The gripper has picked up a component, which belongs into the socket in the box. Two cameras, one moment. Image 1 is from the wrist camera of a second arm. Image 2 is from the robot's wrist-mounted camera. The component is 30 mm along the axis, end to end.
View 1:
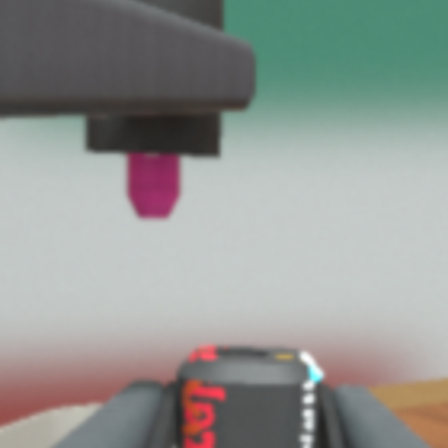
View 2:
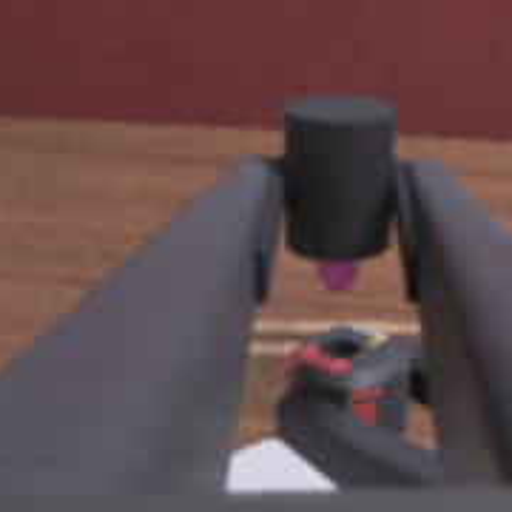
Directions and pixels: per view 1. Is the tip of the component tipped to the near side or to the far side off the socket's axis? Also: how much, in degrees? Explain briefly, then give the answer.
If it were straight, the component would be seen about 88° from end-on
It's seen about 88° from end-on
Its tail end leans 88 - 88 = 0°
Final answer: 0°
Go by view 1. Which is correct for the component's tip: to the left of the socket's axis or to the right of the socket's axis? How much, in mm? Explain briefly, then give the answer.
Tip at (152, 218), socket at (241, 353)
Gap along the axis ≈ 18.2 mm
Pushed straight in, it lands at (152, 360)
Its miss has a component of 88.8 px left
Scale that way ≈ 7.54 px/mm
Offset = 88.8 / 7.54 = 11.8 mm
Final answer: 11.8 mm left
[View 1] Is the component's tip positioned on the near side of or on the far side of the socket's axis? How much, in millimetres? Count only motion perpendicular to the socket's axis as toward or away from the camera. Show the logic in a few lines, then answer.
View 1: tip at (152, 218), socket at (241, 353)
View 2: tip at (337, 288), socket at (339, 348)
Let g be the gap along the axis, d the offset away from view 1's camera, and s the offset to the right in view 1
s ≈ -11.8 mm
In view 1 it looks 16.7 mm out along the axis: 0.99 g + 0.15 d + 0.01 s = 16.7
In view 2 it looks -0.4 mm across the axis (right is positive): -0.8 d + 0.6 s = -0.4
Solving: g = 18.3 mm, d = -8.4 mm
Final answer: 8.4 mm to the near side
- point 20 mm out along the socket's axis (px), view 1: (244, 205)
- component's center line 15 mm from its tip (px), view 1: (154, 95)
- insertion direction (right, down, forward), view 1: [-0.04, 0.98, 0.21]
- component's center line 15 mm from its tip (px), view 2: (338, 199)
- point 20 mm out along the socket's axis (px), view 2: (340, 244)
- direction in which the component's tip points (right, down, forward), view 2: [-0.05, 0.95, 0.32]
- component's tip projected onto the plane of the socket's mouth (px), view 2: (335, 388)
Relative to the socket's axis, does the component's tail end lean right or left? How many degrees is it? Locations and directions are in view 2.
0°
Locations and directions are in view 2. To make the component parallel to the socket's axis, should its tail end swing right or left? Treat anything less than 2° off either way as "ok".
ok
